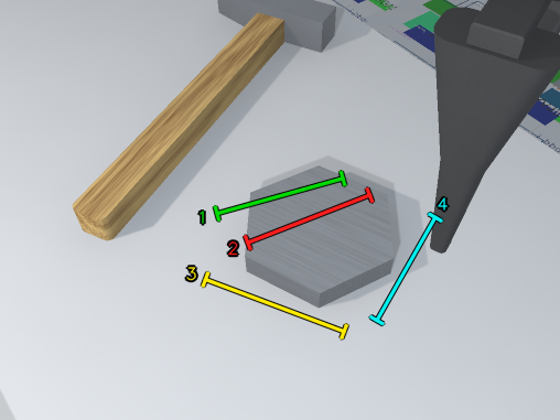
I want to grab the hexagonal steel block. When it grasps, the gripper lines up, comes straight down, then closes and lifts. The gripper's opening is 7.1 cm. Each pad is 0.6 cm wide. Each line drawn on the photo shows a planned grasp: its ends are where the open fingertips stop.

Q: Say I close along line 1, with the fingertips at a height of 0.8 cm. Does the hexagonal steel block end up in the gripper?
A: No.
